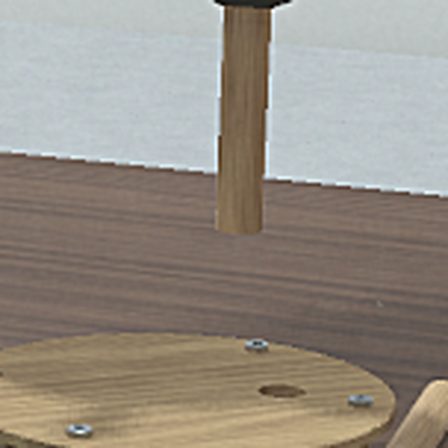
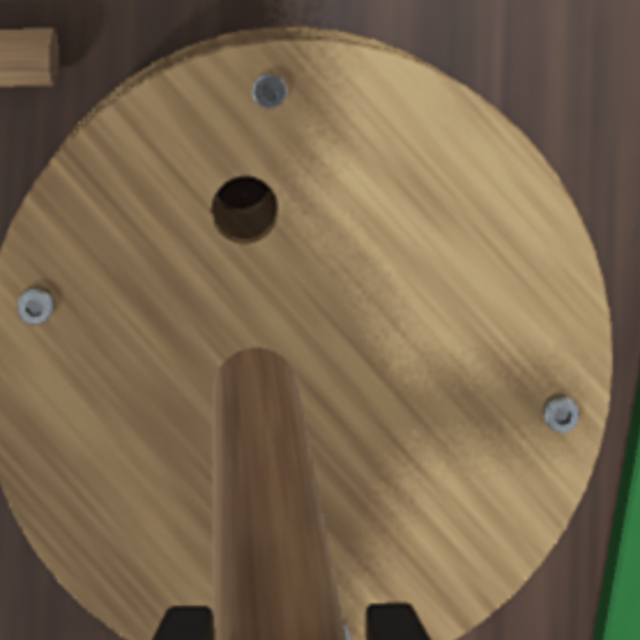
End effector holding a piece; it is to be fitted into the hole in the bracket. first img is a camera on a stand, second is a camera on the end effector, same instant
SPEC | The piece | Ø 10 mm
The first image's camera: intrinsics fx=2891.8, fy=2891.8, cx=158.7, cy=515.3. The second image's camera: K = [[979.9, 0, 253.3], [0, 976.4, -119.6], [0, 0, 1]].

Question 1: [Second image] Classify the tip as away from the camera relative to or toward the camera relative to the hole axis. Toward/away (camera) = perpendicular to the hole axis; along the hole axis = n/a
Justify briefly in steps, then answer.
The second image: tip at (255, 391), hole at (244, 209)
The first image: tip at (238, 229), hole at (282, 391)
Let g be the gap along the axis, d the offset away from the second image's camera, and s the offset to the right in the second image
s ≈ -1.0 mm
In the second image it looks 20.1 mm out along the axis: 0.27 g + 0.96 d + 0.01 s = 20.1
In the first image it looks 34.2 mm out along the axis: 0.96 g + 0.03 d - 0.27 s = 34.2
Solving: g = 35.0 mm, d = 11.1 mm
Final answer: away

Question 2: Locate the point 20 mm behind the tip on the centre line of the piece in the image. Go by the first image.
(242, 136)

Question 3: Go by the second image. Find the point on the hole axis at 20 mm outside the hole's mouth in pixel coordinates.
(249, 252)

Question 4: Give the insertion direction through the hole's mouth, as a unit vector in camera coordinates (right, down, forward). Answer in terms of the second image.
[-0.04, 0.05, 1.00]

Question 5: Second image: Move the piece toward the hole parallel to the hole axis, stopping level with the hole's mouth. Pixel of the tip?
(245, 284)

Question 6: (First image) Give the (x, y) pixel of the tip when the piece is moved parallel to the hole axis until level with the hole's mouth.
(232, 386)

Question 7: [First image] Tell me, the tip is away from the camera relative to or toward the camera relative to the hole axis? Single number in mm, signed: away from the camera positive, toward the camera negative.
2.5
